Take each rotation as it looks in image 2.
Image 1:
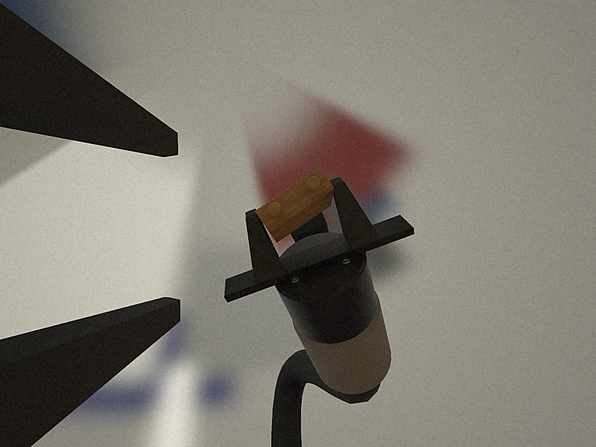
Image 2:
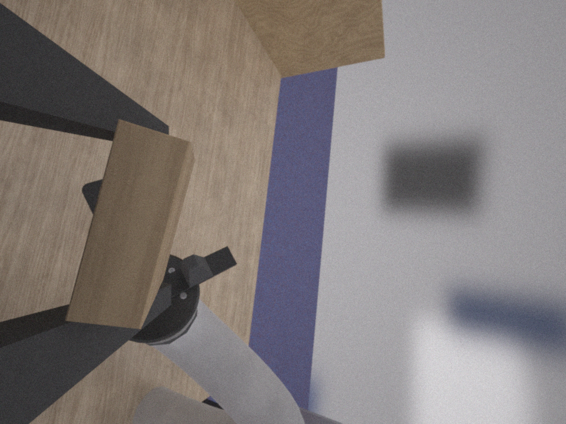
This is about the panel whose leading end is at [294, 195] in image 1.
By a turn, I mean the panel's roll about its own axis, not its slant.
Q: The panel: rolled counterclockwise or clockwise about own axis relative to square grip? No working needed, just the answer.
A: clockwise
